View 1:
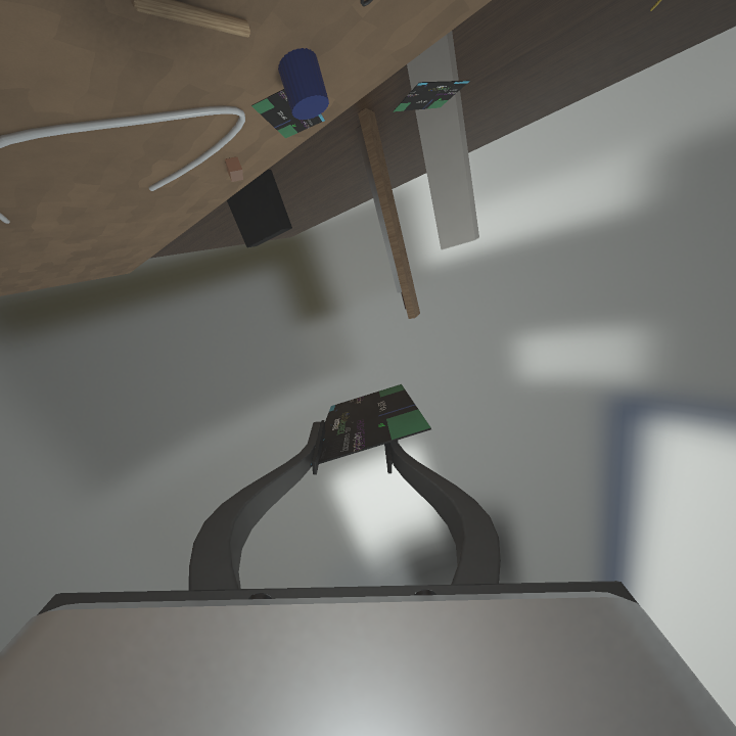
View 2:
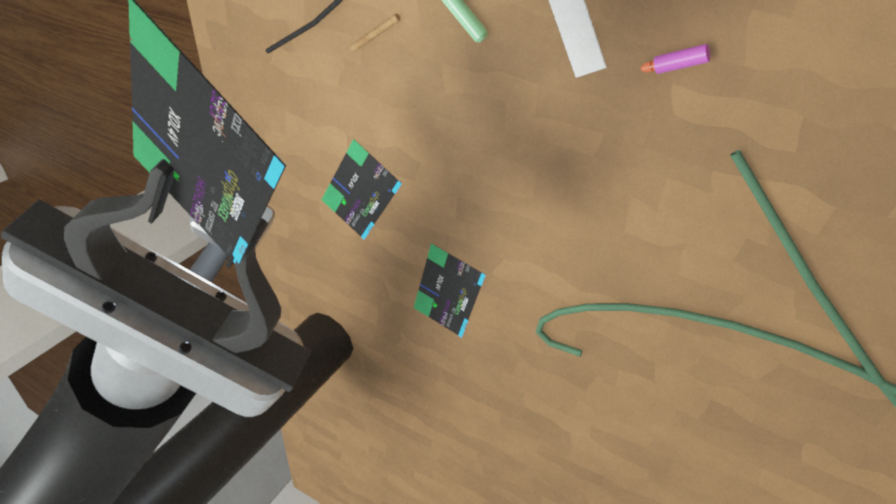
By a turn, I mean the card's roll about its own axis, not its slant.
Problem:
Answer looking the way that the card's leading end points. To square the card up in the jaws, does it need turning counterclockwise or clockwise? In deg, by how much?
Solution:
Clockwise, 17°

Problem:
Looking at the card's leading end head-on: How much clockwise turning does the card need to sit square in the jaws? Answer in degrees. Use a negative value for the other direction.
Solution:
-17

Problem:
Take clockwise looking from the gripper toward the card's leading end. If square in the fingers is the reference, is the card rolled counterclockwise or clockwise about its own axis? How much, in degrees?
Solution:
Counterclockwise, 17°

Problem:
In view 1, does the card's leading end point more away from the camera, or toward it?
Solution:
Away
